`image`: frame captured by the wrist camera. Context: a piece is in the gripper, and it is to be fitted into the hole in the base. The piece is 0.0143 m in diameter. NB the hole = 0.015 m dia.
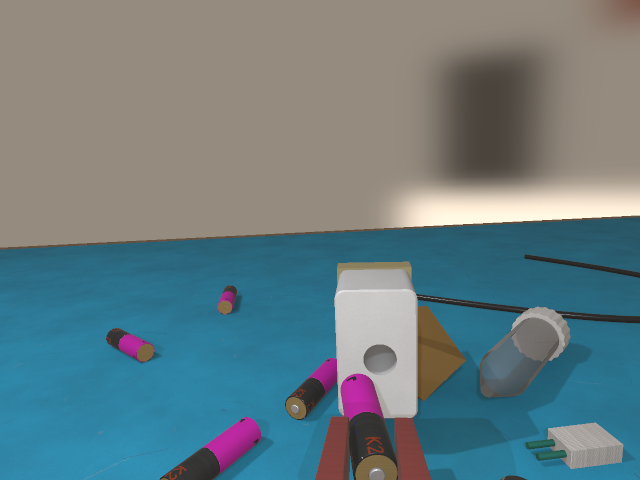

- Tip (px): [357, 388]
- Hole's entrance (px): [380, 359]
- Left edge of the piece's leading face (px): [340, 389]
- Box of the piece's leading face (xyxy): [340, 373, 374, 404]
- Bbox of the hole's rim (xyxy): [363, 344, 396, 375]
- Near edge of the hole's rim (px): [379, 344]
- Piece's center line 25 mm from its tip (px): [365, 424]
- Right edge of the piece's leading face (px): [374, 388]
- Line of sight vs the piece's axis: 30°
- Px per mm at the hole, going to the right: 2.2
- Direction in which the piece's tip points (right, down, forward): [-0.03, -0.19, 0.98]
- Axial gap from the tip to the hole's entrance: 16.6 mm
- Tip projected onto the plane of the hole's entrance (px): [358, 369]
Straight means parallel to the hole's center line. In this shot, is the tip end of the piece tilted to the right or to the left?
It's tilted to the left.
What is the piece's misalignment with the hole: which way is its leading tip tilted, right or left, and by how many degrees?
Left, 8 degrees
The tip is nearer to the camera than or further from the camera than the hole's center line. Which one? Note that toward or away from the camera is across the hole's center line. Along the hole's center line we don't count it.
Further
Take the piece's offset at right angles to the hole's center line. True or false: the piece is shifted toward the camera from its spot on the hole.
False
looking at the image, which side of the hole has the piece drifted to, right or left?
left
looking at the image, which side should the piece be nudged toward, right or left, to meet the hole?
right
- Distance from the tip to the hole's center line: 11.2 mm
